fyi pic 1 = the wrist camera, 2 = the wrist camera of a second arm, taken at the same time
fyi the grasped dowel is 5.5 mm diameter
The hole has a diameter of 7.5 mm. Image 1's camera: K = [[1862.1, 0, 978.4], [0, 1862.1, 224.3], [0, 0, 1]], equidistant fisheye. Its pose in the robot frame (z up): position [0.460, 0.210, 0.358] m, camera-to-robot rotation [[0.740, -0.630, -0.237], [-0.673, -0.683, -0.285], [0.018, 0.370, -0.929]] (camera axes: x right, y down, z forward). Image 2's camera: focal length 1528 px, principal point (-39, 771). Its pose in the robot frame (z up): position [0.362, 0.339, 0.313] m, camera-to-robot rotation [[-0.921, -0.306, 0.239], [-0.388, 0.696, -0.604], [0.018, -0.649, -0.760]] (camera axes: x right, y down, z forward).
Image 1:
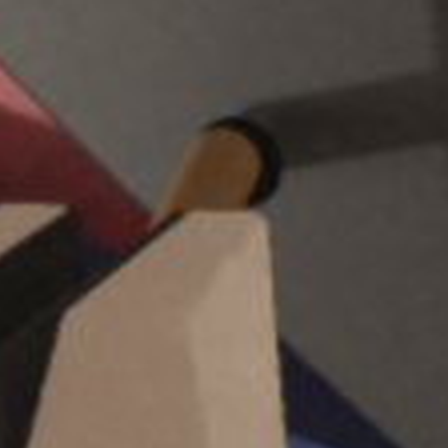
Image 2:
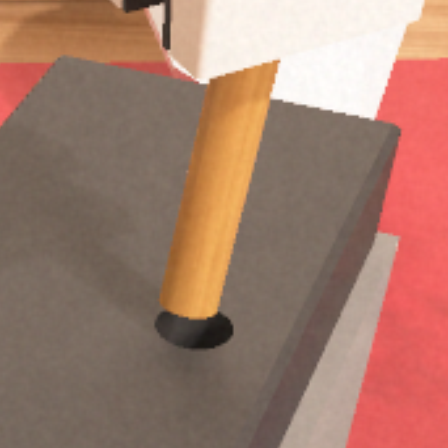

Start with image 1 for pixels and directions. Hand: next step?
Tilt the grasped dowel's back end 4.9° to the left and 9.4° toward the top of the picture, pivoting on its tip. Shift the grasped dowel 1.1 mm toward the bottom of the picture. Then guide it straight in.

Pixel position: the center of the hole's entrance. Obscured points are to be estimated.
(237, 162)

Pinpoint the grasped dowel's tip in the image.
(224, 161)

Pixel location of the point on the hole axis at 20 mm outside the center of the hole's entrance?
(138, 265)

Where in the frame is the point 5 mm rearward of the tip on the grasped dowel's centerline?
(208, 194)

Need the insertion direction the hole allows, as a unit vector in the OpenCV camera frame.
[-0.02, -0.37, 0.93]

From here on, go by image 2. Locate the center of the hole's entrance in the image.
(194, 326)

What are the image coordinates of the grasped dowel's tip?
(187, 305)

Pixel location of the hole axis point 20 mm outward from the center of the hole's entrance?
(225, 122)

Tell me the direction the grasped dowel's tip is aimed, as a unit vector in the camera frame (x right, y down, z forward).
[-0.13, 0.75, 0.65]

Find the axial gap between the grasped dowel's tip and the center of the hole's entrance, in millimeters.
2.6

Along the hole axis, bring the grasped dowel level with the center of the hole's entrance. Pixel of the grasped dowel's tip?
(184, 329)

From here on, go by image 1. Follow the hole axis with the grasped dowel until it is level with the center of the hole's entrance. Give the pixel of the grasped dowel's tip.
(236, 149)

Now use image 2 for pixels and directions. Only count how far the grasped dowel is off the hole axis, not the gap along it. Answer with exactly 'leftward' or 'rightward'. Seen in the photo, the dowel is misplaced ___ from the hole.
leftward

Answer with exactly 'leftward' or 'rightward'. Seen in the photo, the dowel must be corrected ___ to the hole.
rightward
